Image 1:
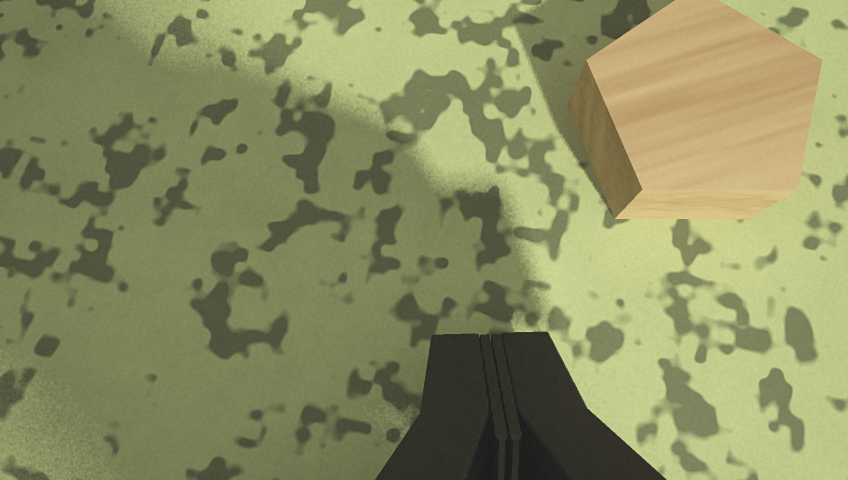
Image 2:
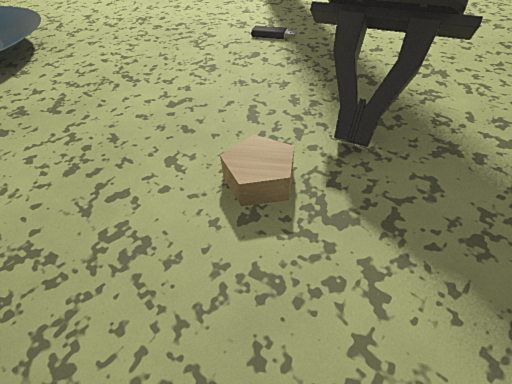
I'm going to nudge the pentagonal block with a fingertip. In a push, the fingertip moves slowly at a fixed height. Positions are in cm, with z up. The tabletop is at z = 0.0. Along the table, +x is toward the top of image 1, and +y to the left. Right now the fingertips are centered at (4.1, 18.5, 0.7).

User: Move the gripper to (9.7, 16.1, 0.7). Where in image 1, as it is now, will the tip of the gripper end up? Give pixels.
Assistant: (600, 92)

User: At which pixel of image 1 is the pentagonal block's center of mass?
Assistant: (689, 115)

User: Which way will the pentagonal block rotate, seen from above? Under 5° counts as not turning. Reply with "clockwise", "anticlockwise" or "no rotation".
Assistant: clockwise
